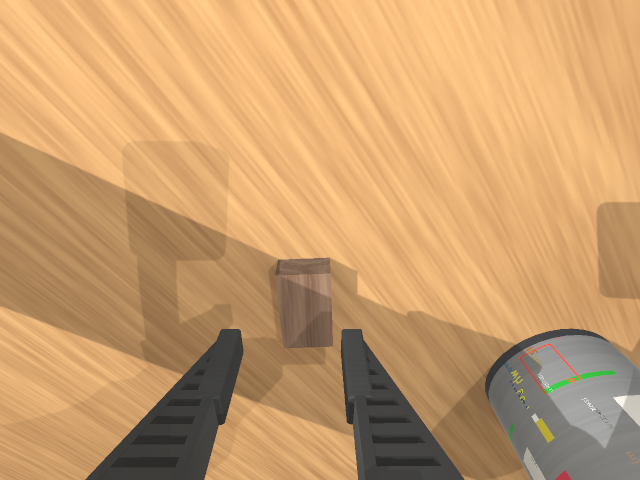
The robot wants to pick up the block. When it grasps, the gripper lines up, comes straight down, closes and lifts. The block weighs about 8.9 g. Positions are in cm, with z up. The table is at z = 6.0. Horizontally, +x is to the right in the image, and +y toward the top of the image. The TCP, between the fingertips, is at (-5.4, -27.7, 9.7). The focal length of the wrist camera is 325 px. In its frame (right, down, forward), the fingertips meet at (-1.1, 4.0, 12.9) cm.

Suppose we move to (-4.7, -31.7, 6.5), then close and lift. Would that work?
No.
